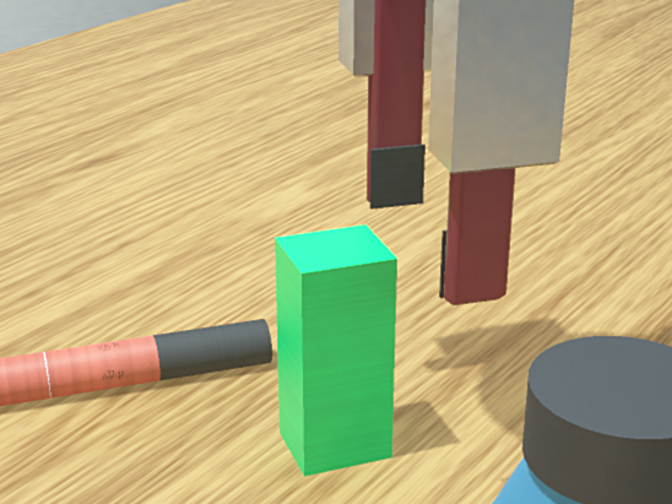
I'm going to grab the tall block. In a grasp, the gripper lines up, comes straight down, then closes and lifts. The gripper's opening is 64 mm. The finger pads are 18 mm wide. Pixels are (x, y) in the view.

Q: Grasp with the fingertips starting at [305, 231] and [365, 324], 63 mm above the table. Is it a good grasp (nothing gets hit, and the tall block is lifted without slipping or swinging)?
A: Yes.
